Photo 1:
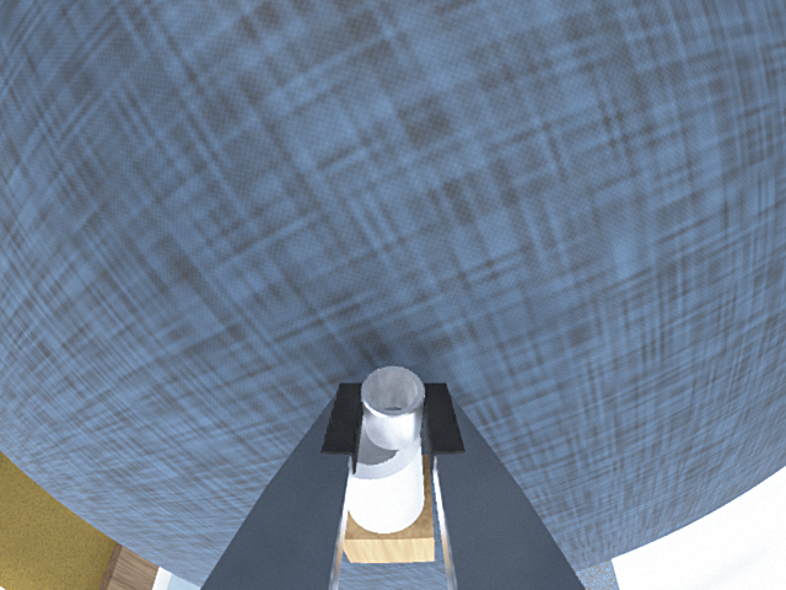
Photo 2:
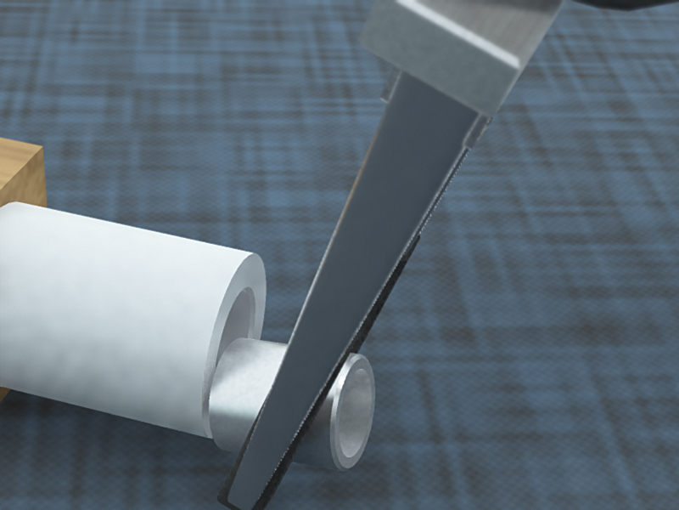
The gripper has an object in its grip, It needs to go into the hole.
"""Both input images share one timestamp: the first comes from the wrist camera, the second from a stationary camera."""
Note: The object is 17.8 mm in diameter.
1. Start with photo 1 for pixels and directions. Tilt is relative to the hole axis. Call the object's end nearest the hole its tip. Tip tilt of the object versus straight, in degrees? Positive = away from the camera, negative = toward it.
+11°
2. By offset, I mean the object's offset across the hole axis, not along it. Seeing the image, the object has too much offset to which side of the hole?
The right
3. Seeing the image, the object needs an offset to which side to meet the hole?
The left
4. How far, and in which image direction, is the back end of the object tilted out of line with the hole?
3° to the right
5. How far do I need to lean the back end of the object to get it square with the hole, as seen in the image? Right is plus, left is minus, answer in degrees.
-3°
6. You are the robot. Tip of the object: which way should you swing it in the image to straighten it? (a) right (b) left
a
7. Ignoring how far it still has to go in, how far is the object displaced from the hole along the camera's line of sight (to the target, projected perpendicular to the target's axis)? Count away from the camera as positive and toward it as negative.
+2.9 mm
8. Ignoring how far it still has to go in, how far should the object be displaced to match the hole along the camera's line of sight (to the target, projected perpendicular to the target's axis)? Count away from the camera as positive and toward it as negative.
-2.9 mm
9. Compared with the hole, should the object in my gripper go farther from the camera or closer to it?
It should go closer to the camera.
